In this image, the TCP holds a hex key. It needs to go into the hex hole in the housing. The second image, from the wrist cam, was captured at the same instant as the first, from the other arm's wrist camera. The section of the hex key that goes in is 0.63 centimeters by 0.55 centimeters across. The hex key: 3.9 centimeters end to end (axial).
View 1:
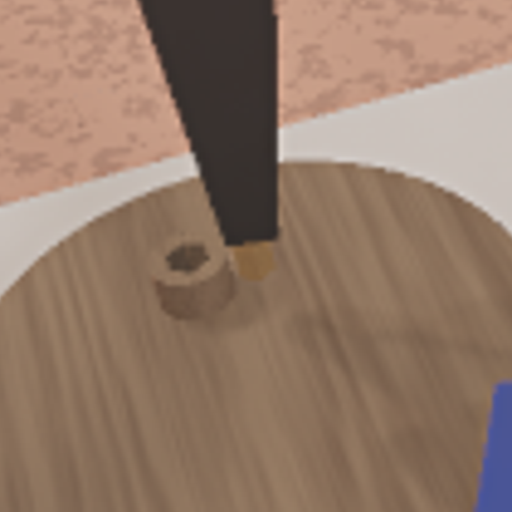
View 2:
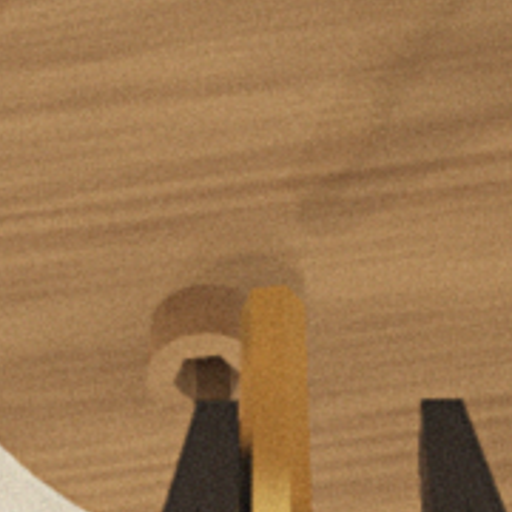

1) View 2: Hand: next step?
Shift the hex key 6.3 mm left and 10.4 mm to the far side. Then push it straight in.
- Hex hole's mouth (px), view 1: x=187, y=257
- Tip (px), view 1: x=256, y=268
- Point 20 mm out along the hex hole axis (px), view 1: x=156, y=155
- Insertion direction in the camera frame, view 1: [0.05, 0.70, 0.71]
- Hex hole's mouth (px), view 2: x=207, y=379
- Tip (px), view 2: x=272, y=305
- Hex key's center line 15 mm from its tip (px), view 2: x=274, y=411
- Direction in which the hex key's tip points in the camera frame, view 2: [-0.01, -0.66, 0.75]
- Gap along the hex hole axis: 1.0 mm
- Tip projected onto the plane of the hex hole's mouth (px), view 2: x=272, y=299
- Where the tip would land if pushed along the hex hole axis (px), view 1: x=257, y=273
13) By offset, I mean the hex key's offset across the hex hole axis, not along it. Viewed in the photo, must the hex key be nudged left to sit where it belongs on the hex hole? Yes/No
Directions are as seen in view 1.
Yes
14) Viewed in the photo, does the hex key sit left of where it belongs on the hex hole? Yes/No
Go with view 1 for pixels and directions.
No
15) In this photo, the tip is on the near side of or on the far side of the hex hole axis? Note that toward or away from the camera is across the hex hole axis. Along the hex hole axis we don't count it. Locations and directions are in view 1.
Near side
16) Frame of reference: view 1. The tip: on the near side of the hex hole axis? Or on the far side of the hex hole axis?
Near side
